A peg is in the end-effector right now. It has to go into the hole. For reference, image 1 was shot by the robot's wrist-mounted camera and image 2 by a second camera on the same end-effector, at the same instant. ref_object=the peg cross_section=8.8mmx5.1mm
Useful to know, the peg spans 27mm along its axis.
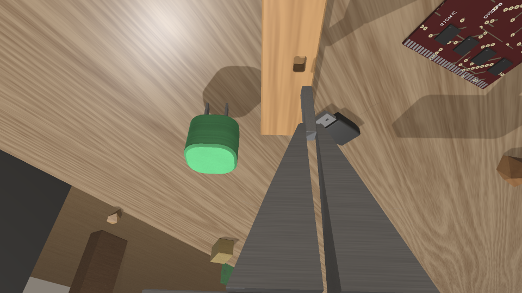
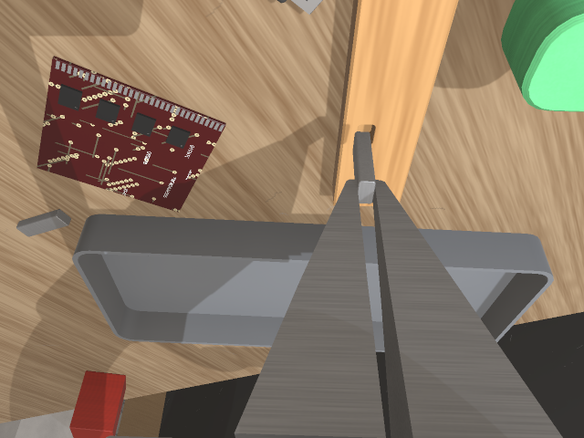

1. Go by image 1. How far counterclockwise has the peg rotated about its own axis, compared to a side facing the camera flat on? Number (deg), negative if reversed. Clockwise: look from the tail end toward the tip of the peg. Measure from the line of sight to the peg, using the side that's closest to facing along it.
-10.9
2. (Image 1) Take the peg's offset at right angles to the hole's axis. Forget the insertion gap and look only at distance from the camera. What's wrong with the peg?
Too far from the camera.
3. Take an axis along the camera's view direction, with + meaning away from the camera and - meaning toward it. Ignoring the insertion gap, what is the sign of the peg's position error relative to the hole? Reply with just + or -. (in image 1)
+
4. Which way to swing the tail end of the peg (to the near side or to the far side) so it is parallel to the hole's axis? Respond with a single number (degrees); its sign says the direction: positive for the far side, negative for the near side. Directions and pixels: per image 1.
-9.3
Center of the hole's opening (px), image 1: (299, 64)
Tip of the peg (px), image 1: (305, 91)
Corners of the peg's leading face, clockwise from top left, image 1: (302, 85), (312, 85), (309, 96), (300, 96)
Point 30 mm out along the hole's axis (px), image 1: (303, 104)
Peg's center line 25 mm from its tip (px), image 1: (310, 132)
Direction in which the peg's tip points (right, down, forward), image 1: [0.00, -0.87, 0.49]
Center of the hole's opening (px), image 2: (365, 135)
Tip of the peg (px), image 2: (361, 142)
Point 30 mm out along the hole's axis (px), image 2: (371, 196)
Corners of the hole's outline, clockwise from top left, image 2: (358, 124), (376, 125), (372, 145), (355, 144)
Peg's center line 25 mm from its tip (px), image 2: (365, 188)
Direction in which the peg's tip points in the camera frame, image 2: [0.06, -0.68, 0.73]
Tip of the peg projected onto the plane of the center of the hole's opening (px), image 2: (358, 119)
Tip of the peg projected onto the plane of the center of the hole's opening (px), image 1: (304, 76)
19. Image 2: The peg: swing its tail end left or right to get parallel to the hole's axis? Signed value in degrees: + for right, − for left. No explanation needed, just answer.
0.1
